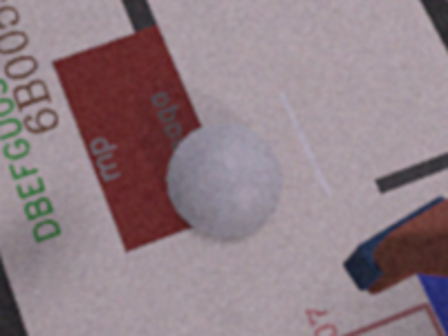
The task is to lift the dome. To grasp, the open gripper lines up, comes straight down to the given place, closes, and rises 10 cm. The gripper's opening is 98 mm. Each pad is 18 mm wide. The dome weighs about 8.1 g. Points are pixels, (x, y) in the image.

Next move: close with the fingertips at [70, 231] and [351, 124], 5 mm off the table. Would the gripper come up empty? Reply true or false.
false
